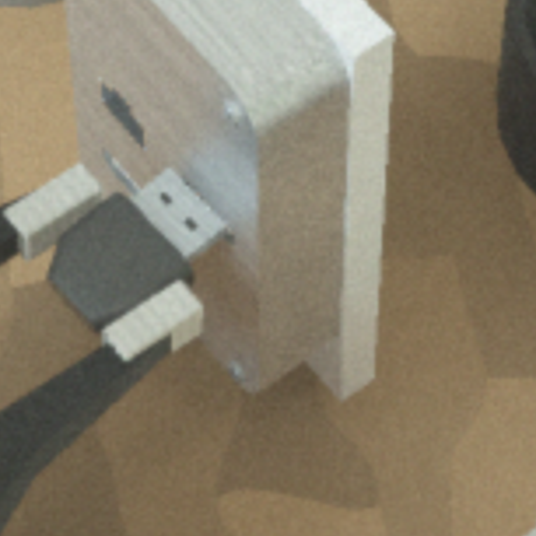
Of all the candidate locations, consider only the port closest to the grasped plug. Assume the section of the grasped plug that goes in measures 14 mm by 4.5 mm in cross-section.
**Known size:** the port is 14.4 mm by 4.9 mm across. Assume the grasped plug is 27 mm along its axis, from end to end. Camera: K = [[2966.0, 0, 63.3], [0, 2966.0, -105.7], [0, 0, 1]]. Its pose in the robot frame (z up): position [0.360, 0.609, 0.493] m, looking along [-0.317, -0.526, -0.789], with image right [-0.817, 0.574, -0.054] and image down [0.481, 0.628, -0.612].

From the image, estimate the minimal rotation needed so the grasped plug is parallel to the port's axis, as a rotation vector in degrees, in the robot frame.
[0, -7, -3]
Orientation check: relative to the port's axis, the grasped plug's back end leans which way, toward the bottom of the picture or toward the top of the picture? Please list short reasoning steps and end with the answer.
Leading end at x=199, y=201
20 mm back along its center line: x=104, y=278
If it were straight, that would be at x=98, y=266
The difference has a component of 13.3 px toward the bottom of the picture
At about 6.35 px/mm, that's 13.3 / 6.35 = 2.1 mm
Its back end leans asin(2.1 / 20) = 6° that way, so its leading end points toward the top of the picture
Answer: down
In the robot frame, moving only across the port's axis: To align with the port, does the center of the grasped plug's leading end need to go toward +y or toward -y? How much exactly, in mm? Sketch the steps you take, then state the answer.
Move toward the bottom of the picture ≈ 2.3 mm, along [0.00, 0.89, -0.45]
Move further from the camera ≈ 1.6 mm, along [0.00, -0.45, -0.89]
y: 2.3 × 0.89 + 1.6 × -0.45 = 1.3 mm
Answer: +y, 1.3 mm
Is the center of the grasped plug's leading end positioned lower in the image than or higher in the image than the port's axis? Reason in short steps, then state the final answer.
Leading end at x=199, y=201, port at x=208, y=213
Gap along the axis ≈ 0.7 mm
Pushed straight in, it lands at x=203, y=199
Its miss has a component of 14.6 px toward the top of the picture
Scale that way ≈ 6.26 px/mm
Offset = 14.6 / 6.26 = 2.3 mm
Answer: higher
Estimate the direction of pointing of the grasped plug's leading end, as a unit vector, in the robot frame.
[-0.99, -0.06, 0.11]
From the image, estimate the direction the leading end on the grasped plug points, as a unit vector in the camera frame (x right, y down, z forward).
[0.77, -0.58, 0.26]
